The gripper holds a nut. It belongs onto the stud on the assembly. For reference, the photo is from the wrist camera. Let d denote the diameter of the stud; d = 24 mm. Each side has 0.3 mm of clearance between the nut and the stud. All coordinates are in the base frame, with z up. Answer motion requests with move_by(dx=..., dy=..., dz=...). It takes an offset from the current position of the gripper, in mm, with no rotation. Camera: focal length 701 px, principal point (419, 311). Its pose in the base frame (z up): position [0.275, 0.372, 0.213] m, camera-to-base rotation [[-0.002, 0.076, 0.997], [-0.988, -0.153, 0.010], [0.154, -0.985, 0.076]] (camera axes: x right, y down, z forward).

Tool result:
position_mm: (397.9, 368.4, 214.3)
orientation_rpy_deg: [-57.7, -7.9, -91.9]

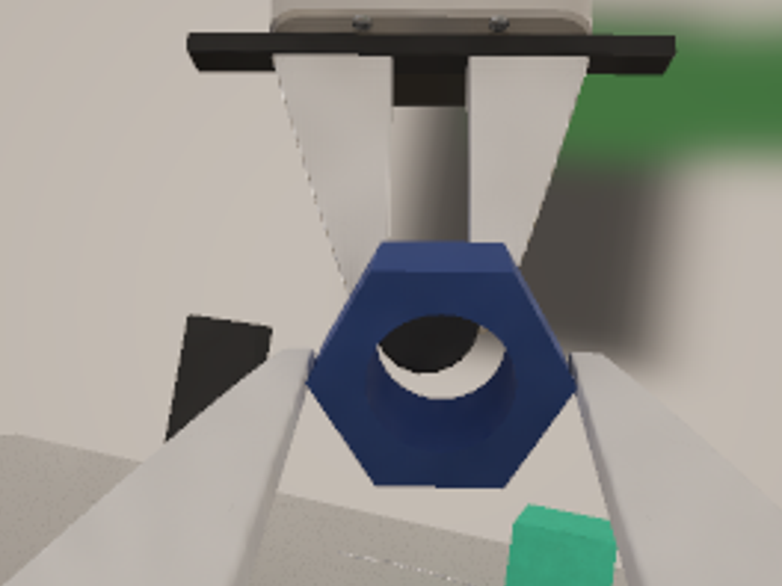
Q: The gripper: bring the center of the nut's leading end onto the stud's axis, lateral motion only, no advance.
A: move_by(dx=-0.3, dy=3.3, dz=2.9)
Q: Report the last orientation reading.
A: [-57.7, -7.9, -91.9]
